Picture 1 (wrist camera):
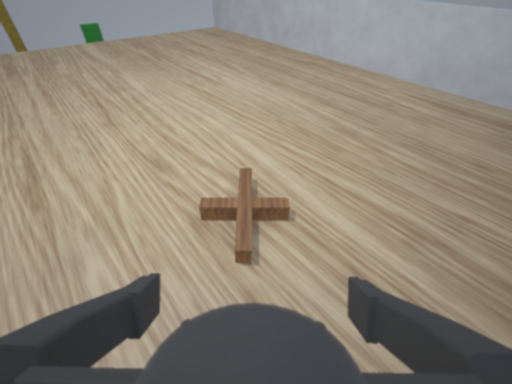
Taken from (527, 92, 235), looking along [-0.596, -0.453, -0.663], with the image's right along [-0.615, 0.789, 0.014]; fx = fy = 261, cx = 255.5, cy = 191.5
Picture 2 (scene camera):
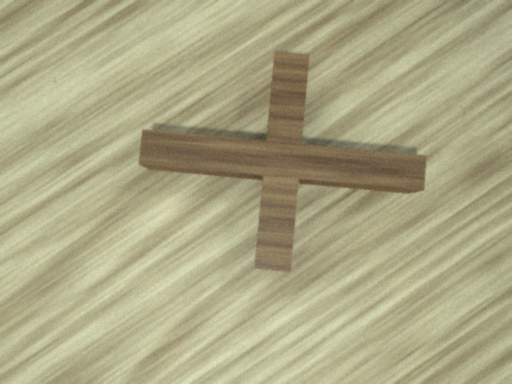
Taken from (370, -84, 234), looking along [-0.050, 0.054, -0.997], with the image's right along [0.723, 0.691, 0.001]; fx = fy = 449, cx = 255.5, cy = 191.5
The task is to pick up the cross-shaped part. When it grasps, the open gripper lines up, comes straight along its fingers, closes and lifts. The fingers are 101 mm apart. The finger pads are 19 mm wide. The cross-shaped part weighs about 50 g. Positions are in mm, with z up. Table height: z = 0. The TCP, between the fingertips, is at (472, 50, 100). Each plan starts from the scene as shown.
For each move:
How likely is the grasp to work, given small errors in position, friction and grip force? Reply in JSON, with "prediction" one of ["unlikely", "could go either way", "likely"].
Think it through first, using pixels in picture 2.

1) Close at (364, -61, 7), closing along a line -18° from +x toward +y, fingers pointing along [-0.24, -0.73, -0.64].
Open fingertips: (231, 98) and (326, 273)
Their height above the table: 7 mm
Way in: a finger hits the cross-shaped part at (288, 52).
Answer: {"prediction": "unlikely"}

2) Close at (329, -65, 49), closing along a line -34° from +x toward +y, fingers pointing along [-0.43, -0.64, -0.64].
Open fingertips: (191, 10) and (242, 243)
Their height above the table: 49 mm
Way in: clear.
Between the pads: nothing. They close 26 mm to the side of it.
Answer: {"prediction": "unlikely"}
